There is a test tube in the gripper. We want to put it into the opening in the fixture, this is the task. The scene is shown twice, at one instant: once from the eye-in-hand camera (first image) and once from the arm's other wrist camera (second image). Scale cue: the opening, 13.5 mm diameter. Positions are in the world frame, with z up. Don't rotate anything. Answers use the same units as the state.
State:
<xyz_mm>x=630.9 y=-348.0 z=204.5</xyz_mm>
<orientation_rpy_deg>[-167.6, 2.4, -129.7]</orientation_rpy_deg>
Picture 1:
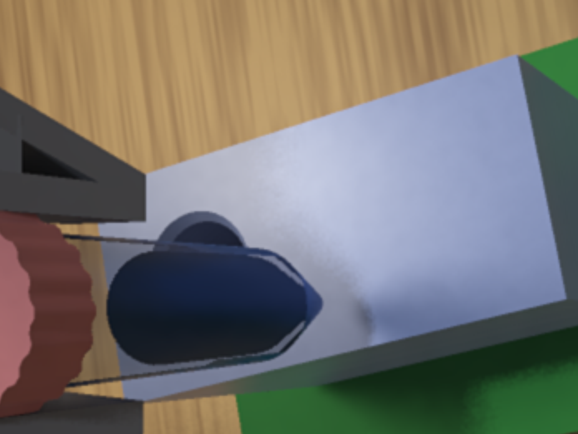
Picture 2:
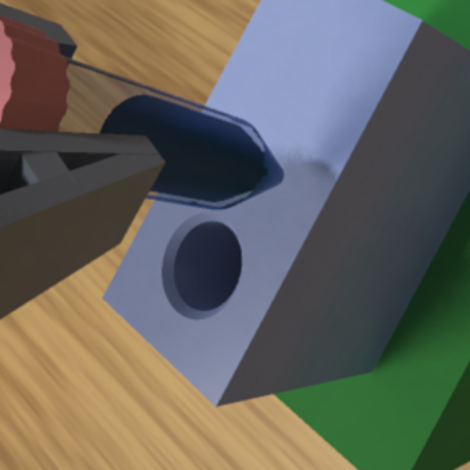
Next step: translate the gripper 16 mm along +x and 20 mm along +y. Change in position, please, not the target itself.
x=16.0 y=20.0 z=0.0
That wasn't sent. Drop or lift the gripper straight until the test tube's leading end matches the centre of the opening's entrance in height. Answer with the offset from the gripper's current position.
x=0.0 y=0.0 z=-5.2
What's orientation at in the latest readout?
[-167.6, 2.4, -129.7]
